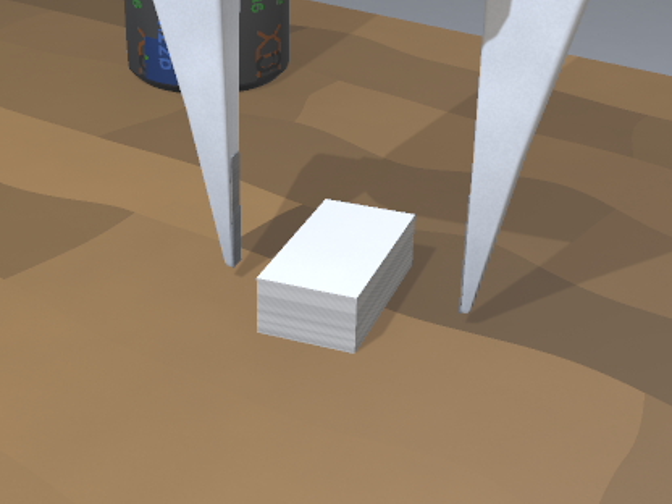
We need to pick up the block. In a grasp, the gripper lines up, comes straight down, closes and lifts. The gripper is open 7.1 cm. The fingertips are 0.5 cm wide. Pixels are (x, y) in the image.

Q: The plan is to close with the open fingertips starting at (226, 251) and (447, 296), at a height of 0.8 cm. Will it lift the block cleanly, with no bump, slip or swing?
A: Yes.
